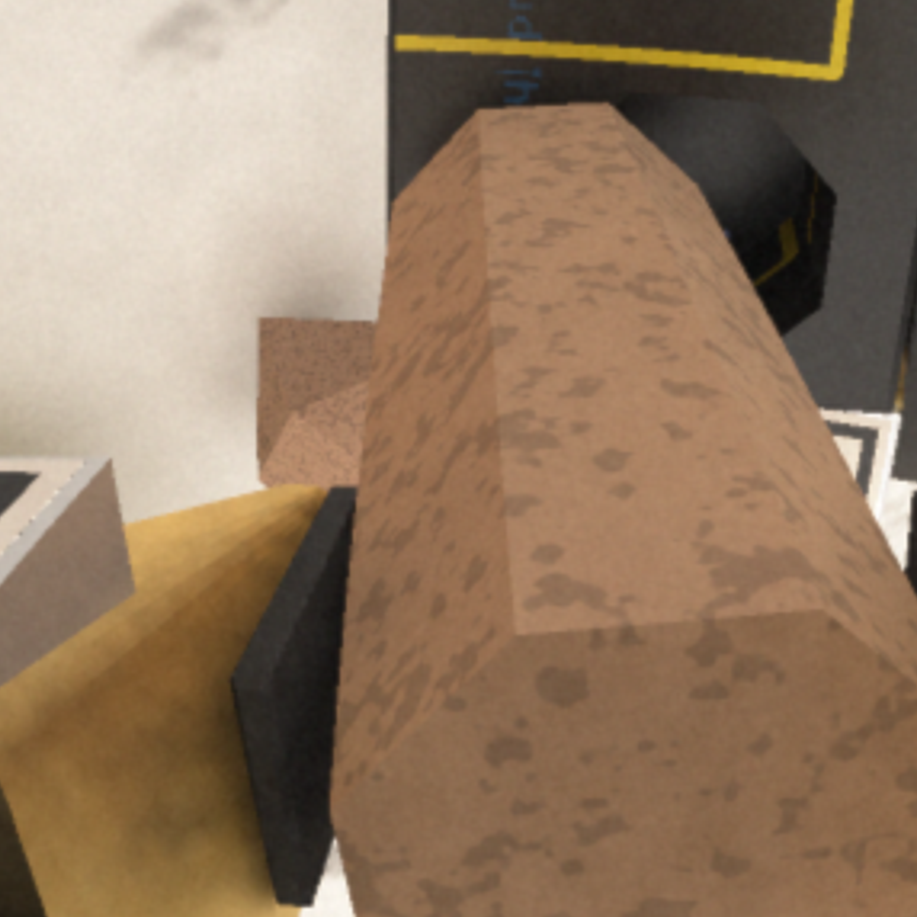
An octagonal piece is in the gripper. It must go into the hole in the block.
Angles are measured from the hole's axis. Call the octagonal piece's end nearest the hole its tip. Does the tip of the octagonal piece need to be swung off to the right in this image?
Yes.
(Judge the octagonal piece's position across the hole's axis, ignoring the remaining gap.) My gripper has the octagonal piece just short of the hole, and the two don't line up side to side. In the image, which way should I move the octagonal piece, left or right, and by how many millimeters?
Right, 14.6 mm
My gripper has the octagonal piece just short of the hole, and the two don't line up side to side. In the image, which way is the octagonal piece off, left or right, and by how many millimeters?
Left, 14.6 mm
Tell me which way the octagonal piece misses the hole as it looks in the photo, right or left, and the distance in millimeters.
Left, 14.6 millimeters
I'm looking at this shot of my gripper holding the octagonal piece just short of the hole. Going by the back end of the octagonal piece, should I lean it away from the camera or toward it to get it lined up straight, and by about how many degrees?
Away from the camera, 1.8°
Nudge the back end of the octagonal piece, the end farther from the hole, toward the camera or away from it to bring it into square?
Away from it
